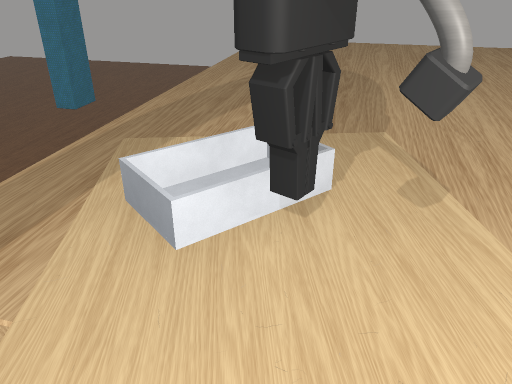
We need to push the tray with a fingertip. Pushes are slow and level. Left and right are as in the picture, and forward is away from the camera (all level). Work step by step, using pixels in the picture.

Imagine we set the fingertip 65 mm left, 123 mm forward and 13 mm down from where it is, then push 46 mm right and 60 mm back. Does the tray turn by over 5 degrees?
Center of mass: [230, 180]
Path: [216, 145] to [263, 170]
Looking along the push, its line passes 31 mm left of the center of mass.
Pushing on the left turns it clockwise.
Answer: Yes.
